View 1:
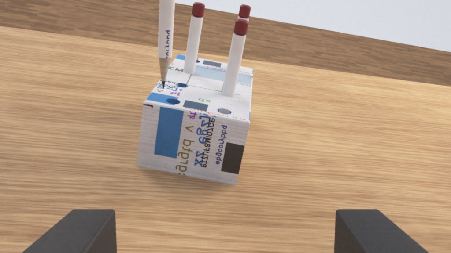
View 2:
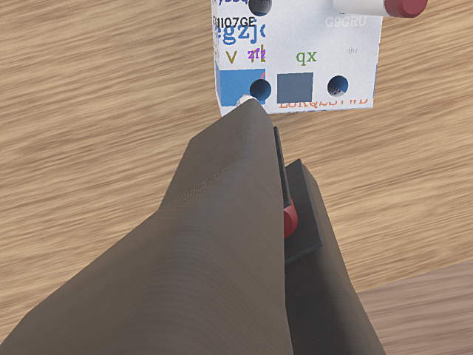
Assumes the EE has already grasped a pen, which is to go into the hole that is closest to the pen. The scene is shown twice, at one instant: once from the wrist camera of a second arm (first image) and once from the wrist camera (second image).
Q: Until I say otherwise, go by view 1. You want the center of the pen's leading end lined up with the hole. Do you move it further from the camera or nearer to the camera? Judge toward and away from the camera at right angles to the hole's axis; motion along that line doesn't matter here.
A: Nearer

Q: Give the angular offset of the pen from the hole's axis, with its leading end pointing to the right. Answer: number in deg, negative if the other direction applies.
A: +4

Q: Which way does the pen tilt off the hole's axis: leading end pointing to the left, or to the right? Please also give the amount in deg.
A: 4 degrees right
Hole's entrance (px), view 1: (173, 101)
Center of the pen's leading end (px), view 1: (163, 88)
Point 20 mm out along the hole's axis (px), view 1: (177, 69)
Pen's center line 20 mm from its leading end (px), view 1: (164, 55)
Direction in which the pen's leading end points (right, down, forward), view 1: [-0.10, 0.91, 0.41]
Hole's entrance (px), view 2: (260, 90)
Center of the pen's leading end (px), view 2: (245, 94)
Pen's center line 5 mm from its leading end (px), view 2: (245, 97)
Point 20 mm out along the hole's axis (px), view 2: (270, 102)
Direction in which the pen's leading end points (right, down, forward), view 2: [-0.04, -0.41, 0.91]
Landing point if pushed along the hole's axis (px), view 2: (242, 90)
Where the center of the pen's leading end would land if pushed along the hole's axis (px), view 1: (161, 98)
